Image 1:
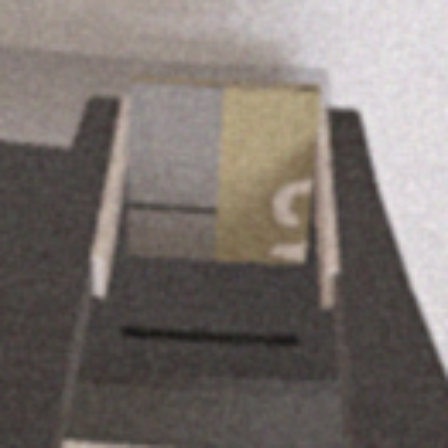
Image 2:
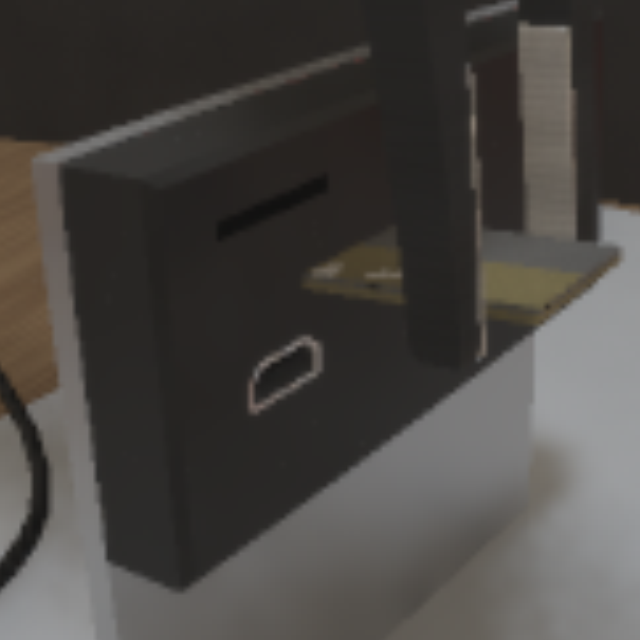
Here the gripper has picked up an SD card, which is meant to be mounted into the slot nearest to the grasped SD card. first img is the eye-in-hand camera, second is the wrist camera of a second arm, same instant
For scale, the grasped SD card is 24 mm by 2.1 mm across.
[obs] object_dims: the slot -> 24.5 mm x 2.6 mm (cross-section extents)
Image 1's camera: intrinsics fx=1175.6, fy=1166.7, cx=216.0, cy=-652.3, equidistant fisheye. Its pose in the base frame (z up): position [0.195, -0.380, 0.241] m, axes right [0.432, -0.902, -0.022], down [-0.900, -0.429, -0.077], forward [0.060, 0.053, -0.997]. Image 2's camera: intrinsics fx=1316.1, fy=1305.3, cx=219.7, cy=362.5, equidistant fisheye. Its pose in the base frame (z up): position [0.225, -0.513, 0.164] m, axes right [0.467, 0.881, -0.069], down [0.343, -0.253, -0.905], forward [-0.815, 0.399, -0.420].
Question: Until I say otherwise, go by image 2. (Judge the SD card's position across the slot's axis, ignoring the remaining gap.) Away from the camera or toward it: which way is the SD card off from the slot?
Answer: away

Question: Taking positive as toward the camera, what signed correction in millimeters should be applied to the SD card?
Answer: +2 mm

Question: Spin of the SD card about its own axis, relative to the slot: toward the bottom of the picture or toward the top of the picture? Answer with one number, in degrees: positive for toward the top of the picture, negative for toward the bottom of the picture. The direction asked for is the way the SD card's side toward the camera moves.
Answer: 1

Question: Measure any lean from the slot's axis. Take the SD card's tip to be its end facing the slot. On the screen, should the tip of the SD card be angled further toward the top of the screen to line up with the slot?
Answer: Yes
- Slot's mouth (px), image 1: (210, 337)
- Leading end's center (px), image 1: (215, 256)
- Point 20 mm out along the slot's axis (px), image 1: (217, 239)
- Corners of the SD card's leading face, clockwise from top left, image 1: (129, 246), (303, 254), (303, 263), (127, 255)
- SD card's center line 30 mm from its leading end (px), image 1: (224, 96)
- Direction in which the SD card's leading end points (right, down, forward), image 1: [-0.04, 1.00, -0.02]
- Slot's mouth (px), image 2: (275, 205)
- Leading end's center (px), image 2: (357, 252)
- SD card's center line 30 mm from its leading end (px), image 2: (568, 281)
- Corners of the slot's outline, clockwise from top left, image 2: (216, 222), (327, 173), (328, 190), (218, 242)
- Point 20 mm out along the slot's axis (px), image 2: (402, 229)
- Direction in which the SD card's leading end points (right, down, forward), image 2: [-0.77, -0.16, 0.61]
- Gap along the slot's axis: 13 mm
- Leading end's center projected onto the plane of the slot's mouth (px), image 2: (277, 235)
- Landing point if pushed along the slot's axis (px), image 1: (210, 318)

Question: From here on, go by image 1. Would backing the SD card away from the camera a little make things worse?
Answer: Yes

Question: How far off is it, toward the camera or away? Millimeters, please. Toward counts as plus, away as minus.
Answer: -4 mm
